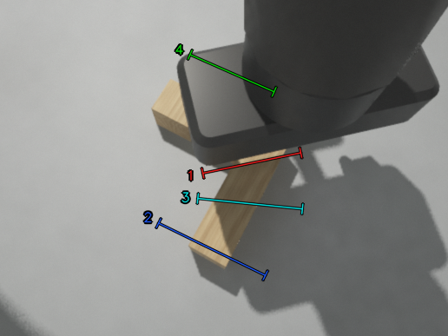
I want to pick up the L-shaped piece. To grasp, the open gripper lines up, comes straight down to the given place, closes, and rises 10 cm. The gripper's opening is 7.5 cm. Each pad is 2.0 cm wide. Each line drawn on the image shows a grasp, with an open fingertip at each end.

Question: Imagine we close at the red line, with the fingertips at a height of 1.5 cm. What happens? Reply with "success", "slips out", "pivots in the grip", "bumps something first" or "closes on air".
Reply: success
